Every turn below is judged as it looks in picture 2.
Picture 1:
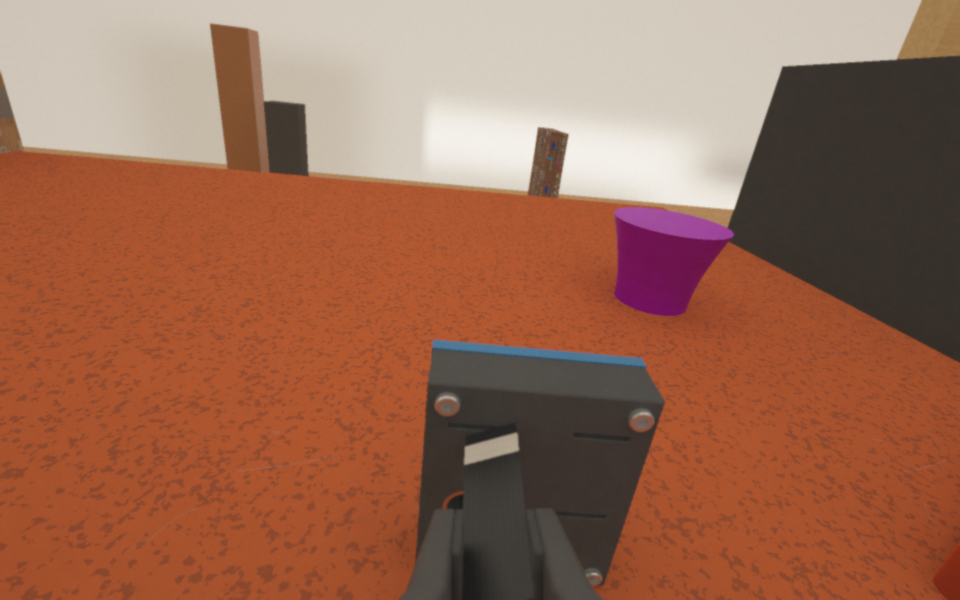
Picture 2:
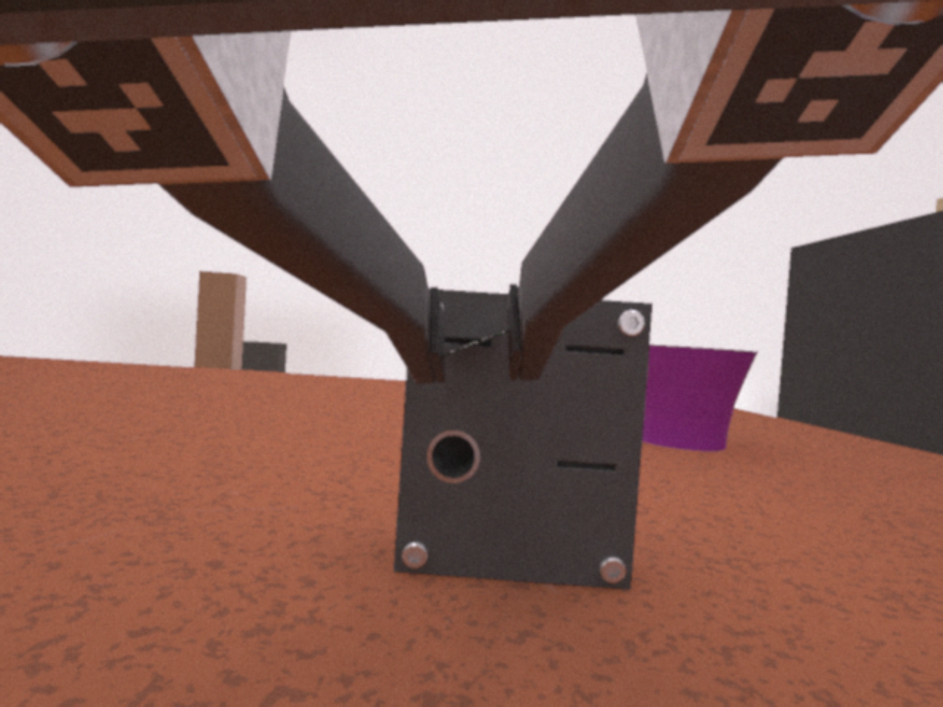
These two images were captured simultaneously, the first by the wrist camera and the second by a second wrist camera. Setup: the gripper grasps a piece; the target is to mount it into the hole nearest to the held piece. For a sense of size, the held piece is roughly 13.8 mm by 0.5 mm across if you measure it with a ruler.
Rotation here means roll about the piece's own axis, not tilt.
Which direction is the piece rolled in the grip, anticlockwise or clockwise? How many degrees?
19 deg anticlockwise
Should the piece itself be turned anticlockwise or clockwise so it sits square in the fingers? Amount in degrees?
19 deg clockwise
